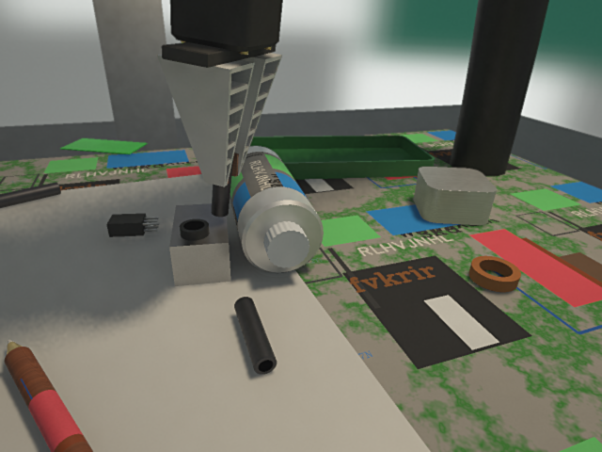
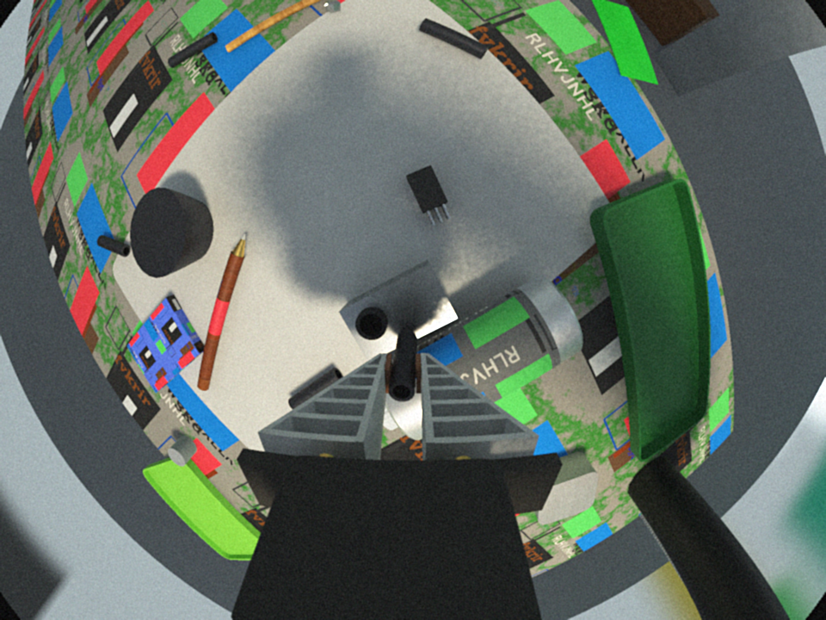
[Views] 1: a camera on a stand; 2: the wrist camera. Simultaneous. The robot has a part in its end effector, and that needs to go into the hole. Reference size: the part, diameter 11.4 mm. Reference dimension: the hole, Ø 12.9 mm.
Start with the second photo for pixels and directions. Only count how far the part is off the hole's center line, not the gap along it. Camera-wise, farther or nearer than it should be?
Farther
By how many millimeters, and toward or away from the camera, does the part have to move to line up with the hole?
2.4 mm toward the camera.
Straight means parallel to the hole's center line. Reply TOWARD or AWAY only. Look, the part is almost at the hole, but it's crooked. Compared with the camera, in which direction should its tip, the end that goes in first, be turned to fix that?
AWAY
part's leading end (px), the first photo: [219, 212]
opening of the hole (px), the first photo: [194, 225]
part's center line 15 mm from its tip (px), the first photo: [221, 192]
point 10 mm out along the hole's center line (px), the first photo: [192, 210]
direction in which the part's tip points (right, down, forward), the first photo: [-0.17, 0.84, 0.52]
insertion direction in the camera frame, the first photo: [-0.03, 0.88, 0.47]
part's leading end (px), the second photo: [407, 339]
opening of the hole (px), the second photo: [371, 325]
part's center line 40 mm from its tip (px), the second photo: [402, 381]
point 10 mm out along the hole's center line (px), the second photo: [368, 330]
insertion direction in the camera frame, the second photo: [0.00, -0.24, 0.97]
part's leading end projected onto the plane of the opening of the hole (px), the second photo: [407, 338]
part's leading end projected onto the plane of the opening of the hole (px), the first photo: [219, 213]
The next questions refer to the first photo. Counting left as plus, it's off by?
-16.6 mm
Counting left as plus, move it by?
16.6 mm
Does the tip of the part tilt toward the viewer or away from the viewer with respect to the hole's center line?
away
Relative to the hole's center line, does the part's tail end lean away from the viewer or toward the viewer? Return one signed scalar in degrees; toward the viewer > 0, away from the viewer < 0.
6
